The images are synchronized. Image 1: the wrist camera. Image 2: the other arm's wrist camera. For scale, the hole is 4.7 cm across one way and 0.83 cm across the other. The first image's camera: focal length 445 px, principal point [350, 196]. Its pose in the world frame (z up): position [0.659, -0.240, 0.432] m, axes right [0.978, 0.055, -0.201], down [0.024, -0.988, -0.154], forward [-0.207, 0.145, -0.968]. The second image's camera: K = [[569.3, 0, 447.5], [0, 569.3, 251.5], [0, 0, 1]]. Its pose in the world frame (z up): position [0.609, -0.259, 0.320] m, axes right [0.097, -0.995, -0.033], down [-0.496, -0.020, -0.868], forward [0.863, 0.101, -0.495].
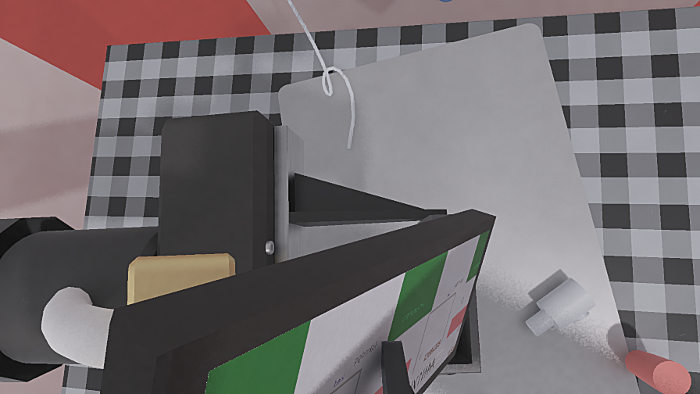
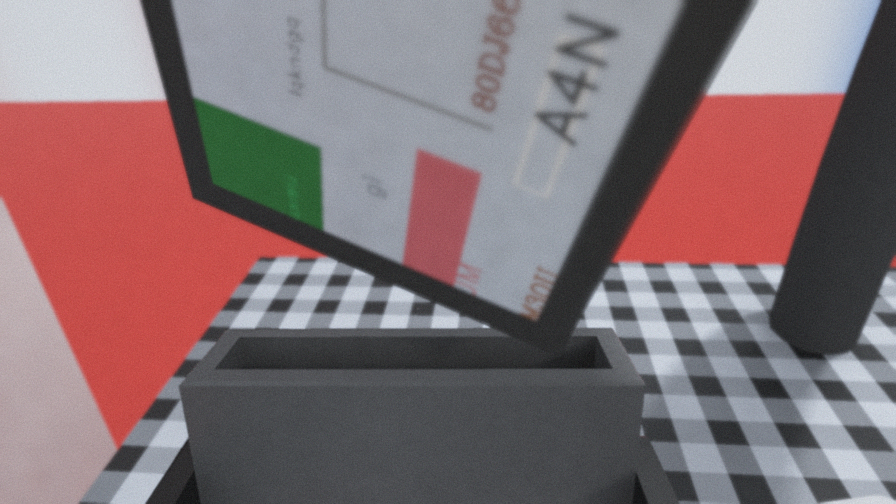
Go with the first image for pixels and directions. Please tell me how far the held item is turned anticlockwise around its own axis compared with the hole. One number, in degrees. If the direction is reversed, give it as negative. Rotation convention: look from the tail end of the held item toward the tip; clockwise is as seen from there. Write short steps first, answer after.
Across its tip, its midline runs from [454, 279] to [473, 286]
Matched to the hole, that would run from [454, 282] to [473, 283]
So it's rolled about 20° clockwise
Answer: -20

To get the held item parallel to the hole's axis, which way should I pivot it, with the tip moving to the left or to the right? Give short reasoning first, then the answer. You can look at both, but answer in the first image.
Tip at [463, 282]
50 mm back along its center line: [399, 333]
If it were straight, that would be at [524, 293]
The difference has a component of 118.3 px to the left
At about 4.84 px/mm, that's 118.3 / 4.84 = 24.4 mm
Its tail end leans asin(24.4 / 50) = 29° that way, so its tip points to the right
Answer: Left

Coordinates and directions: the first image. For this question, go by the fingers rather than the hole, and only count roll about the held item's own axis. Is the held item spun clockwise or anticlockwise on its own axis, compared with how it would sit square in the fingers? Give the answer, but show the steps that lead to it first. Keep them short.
Across its tip, its midline runs from [454, 279] to [473, 286]
Square in the fingers, that would run from [454, 281] to [473, 283]
So it's rolled about 17° clockwise
Answer: Clockwise

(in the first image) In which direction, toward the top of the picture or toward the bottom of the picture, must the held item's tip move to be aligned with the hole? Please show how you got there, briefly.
Tip at [463, 282], hole at [455, 291]
Gap along the axis ≈ 12.7 mm
Pushed straight in, it lands at [454, 281]
Its miss has a component of 10.8 px toward the top of the picture
Scale that way ≈ 3.01 px/mm
Offset = 10.8 / 3.01 = 3.6 mm
Answer: Down

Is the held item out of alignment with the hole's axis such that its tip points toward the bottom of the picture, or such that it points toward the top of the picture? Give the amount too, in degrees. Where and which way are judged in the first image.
Up, 10°

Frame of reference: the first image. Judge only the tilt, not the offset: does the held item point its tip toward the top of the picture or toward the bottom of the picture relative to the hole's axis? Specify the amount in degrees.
Up, 10°
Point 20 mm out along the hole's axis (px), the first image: [470, 296]
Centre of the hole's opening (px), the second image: [414, 352]
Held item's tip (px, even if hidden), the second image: [380, 255]
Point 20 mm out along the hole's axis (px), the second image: [408, 194]
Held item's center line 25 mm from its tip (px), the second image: [396, 64]
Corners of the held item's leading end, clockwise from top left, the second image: [203, 201], [234, 173], [566, 312], [552, 352]
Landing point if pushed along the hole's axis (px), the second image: [385, 351]
